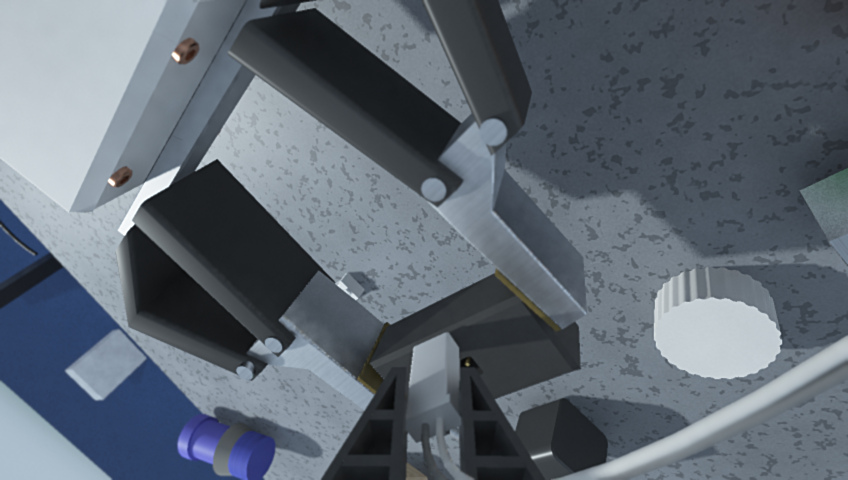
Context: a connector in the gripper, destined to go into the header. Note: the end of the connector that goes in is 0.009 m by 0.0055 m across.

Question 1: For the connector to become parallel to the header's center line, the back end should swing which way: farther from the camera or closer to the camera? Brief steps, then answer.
Tip at (436, 347)
20 mm back along its center line: (432, 413)
If it were straight, that would be at (413, 416)
The difference has a component of 7.5 px closer to the camera
At about 3.61 px/mm, that's 7.5 / 3.61 = 2.1 mm
Its back end leans asin(2.1 / 20) = 6° that way, so its tip points farther from the camera
Answer: Farther
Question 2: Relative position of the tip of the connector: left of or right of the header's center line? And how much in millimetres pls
6.9 mm left
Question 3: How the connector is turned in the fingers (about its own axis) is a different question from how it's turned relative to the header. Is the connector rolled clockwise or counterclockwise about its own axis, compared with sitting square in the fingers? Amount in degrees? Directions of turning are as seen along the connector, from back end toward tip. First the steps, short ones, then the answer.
Across its tip, its midline runs from (419, 355) to (454, 339)
Square in the fingers, that would run from (416, 347) to (456, 348)
So it's rolled about 30° counterclockwise
Answer: 30° counterclockwise
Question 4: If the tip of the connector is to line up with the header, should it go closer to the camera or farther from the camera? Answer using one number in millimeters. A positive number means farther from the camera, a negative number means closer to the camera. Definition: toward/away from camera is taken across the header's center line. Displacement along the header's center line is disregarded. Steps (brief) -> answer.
Tip at (436, 347), header at (461, 371)
Gap along the axis ≈ 1.5 mm
Pushed straight in, it lands at (437, 343)
Its miss has a component of 19.4 px closer to the camera
Scale that way ≈ 3.26 px/mm
Offset = 19.4 / 3.26 = 6.0 mm
Answer: 6.0
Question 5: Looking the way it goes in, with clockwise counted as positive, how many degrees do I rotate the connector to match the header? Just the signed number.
-6
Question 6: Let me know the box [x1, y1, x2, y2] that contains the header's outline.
[438, 355, 484, 385]
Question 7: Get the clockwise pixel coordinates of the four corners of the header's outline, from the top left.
(438, 368), (470, 355), (484, 373), (452, 385)
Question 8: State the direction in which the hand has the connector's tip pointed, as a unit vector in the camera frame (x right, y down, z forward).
[0.06, -0.42, 0.91]
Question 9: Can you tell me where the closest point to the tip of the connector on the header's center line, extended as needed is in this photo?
(460, 375)
